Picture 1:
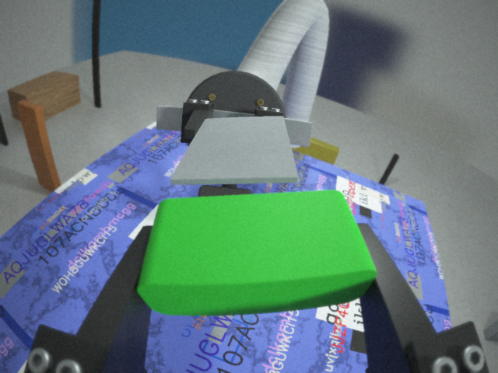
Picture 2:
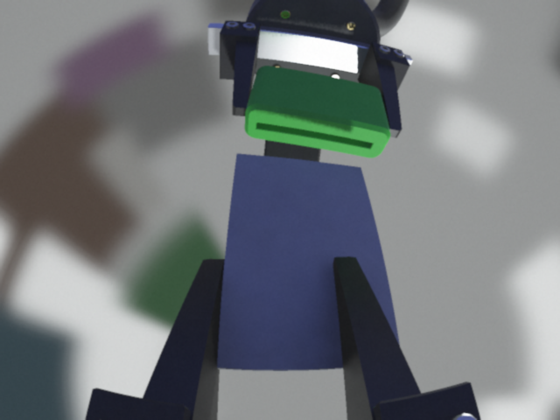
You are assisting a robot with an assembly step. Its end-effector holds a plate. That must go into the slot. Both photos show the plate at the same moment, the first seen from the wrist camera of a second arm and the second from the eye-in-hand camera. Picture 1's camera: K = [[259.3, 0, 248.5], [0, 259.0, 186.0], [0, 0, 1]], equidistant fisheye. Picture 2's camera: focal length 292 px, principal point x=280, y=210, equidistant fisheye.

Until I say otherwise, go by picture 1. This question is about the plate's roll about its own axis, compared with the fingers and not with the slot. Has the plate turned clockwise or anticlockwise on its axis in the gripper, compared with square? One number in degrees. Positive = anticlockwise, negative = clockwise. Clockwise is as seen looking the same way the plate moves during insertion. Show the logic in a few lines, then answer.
Across its tip, its midline runs from x=170, y=182 to x=298, y=180
Square in the fingers, that would run from x=169, y=174 to x=296, y=189
So it's rolled about 9° clockwise
Final answer: -9

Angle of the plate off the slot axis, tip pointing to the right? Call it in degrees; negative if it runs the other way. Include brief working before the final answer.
Tip at x=232, y=181
50 mm back along its center line: x=242, y=129
If it were straight, that would be at x=232, y=118
The difference has a component of 9.2 px to the right
At about 2.0 px/mm, that's 9.2 / 2.0 = 4.6 mm
Its back end leans asin(4.6 / 50) = 5° that way, so its tip points to the left
Final answer: -5

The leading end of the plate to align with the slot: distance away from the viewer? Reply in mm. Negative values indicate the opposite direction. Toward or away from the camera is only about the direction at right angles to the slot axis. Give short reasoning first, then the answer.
Tip at x=232, y=181, slot at x=249, y=211
Gap along the axis ≈ 13.6 mm
Pushed straight in, it lands at x=232, y=210
Its miss has a component of 2.2 px toward the viewer
Scale that way ≈ 2.35 px/mm
Offset = 2.2 / 2.35 = 0.9 mm
Final answer: 0.9

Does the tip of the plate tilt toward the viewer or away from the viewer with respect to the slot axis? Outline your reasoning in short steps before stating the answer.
Tip at x=232, y=181
50 mm back along its center line: x=242, y=129
If it were straight, that would be at x=232, y=118
The difference has a component of 10.5 px away from the viewer
At about 1.77 px/mm, that's 10.5 / 1.77 = 5.9 mm
Its back end leans asin(5.9 / 50) = 7° that way, so its tip points toward the viewer
Final answer: Toward

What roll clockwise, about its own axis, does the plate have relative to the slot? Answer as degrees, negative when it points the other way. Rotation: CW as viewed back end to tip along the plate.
1
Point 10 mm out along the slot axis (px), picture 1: x=247, y=189
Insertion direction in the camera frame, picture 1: [0.05, 0.64, -0.77]
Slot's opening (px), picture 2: x=315, y=135
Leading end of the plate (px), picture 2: x=300, y=161
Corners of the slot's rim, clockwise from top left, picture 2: x=256, y=122, x=373, y=143, x=370, y=148, x=255, y=128
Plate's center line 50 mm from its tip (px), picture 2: x=312, y=302
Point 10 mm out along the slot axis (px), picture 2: x=315, y=154
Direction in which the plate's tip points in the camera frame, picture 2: [-0.02, -0.79, 0.61]
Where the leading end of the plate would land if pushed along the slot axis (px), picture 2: x=302, y=134

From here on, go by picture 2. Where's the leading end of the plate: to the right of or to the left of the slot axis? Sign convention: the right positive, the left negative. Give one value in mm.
-5.1
